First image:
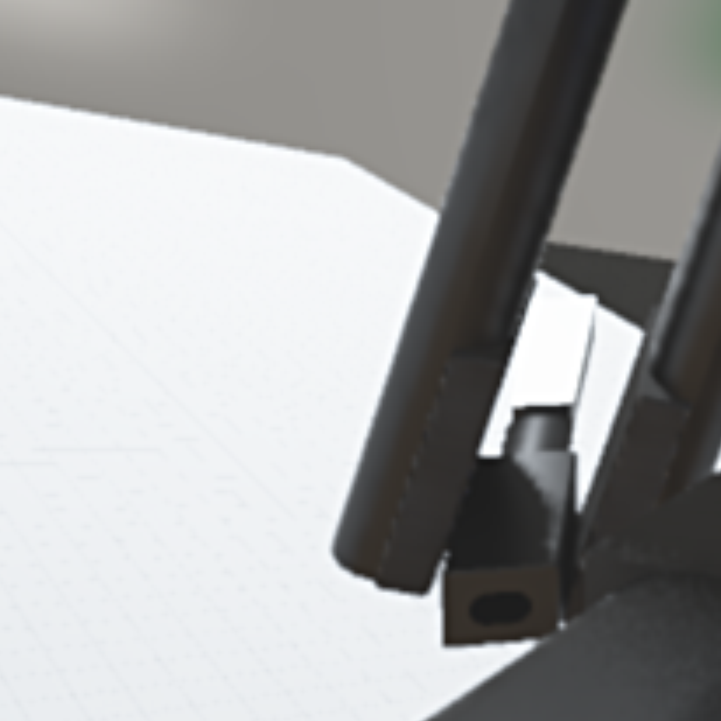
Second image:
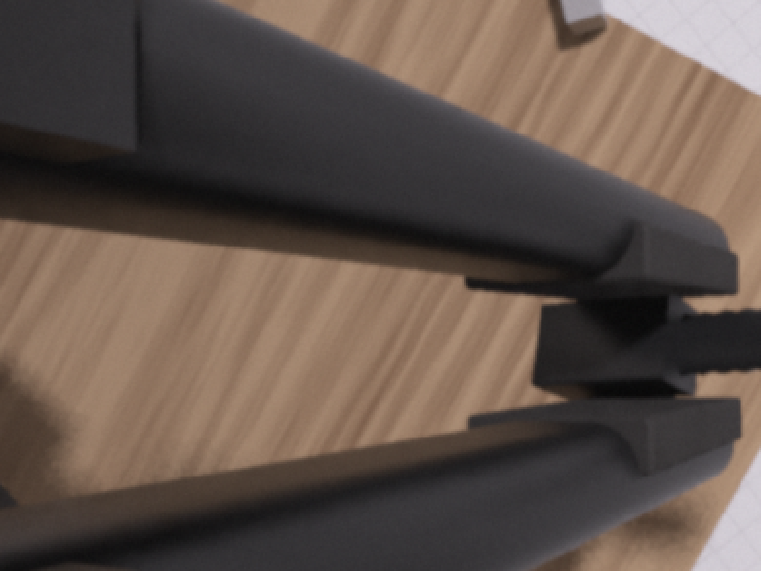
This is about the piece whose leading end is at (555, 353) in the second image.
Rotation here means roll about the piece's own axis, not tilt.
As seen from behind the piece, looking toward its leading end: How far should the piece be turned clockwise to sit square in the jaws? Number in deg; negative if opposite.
-17
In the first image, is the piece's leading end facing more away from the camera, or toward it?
Toward
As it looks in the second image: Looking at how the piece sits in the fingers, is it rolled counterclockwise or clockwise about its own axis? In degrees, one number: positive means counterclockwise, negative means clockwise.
-17
